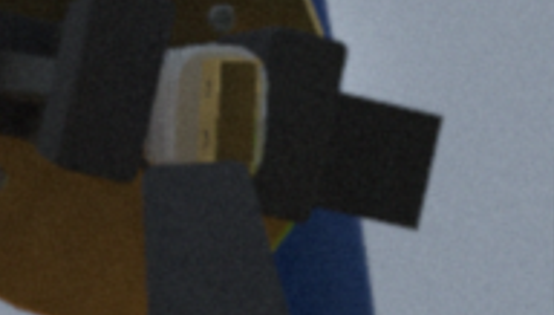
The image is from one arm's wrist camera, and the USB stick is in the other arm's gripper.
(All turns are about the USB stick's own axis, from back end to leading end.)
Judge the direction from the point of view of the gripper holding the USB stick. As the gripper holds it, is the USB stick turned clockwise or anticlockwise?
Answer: clockwise

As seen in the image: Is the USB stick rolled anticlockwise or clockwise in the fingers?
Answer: anticlockwise
